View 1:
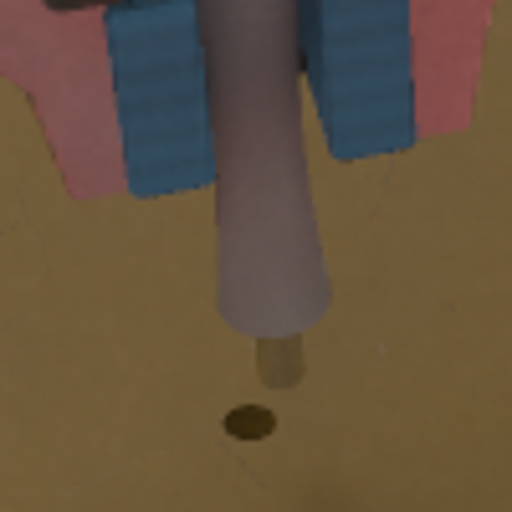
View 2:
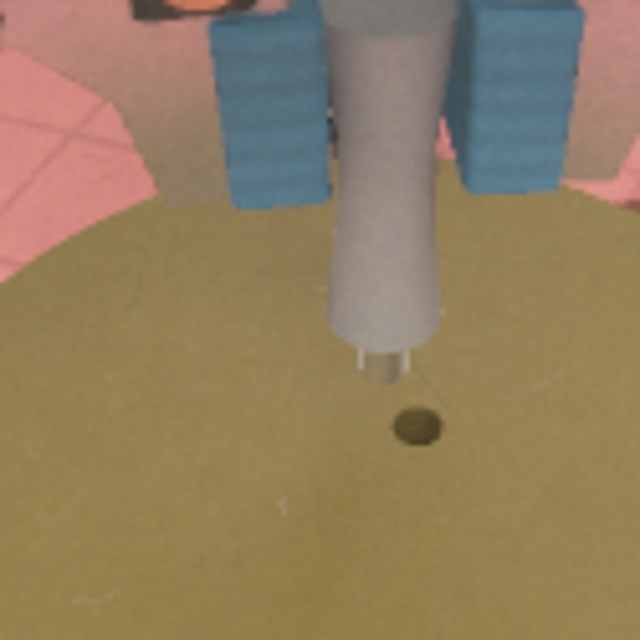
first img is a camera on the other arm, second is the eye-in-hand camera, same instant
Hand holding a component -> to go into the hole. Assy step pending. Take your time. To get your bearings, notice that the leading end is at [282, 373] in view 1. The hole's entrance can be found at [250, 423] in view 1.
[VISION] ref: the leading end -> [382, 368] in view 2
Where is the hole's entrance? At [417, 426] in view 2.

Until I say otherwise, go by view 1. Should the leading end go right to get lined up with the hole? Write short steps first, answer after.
Leading end at [282, 373], hole at [250, 423]
Gap along the axis ≈ 6.2 mm
Pushed straight in, it lands at [284, 435]
Its miss has a component of 33.8 px right
Scale that way ≈ 12.07 px/mm
Offset = 33.8 / 12.07 = 2.8 mm
Answer: No

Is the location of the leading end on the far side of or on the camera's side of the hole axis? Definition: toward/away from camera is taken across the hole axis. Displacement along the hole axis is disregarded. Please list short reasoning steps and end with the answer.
View 1: leading end at [282, 373], hole at [250, 423]
View 2: leading end at [382, 368], hole at [417, 426]
Let g be the gap along the axis, d the offset away from view 1's camera, and s the offset to the right in view 1
s ≈ 2.8 mm
In view 1 it looks 3.7 mm out along the axis: 0.76 g + 0.64 d = 3.7
In view 2 it looks 5.0 mm out along the axis: 0.58 g - 0.81 d + 0.03 s = 5.0
Solving: g = 6.2 mm, d = -1.6 mm
Answer: Camera's side

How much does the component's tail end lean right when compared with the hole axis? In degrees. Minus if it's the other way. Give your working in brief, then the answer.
Leading end at [282, 373]
30 mm back along its center line: [247, 47]
If it were straight, that would be at [269, 41]
The difference has a component of 22.6 px left
At about 13.6 px/mm, that's 22.6 / 13.6 = 1.7 mm
Its tail end leans asin(1.7 / 30) = 3° that way, so its leading end points right
Answer: -3
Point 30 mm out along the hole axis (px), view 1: [234, 103]
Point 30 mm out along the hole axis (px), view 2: [407, 178]
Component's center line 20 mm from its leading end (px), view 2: [385, 197]
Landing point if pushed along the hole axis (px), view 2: [386, 410]

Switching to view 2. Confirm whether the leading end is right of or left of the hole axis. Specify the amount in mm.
2.7 mm left
